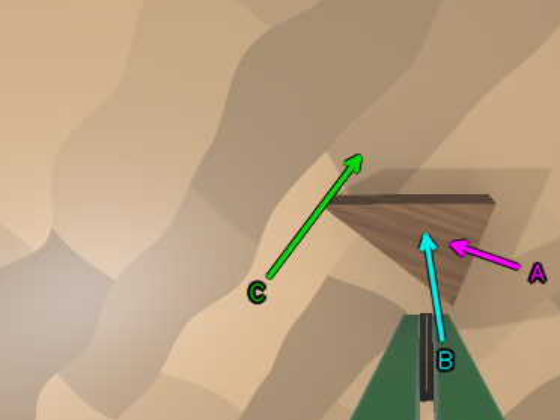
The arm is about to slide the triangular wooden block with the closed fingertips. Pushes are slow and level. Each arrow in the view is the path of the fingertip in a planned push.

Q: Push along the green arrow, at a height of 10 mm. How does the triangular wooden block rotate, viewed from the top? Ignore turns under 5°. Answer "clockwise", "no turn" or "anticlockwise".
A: clockwise
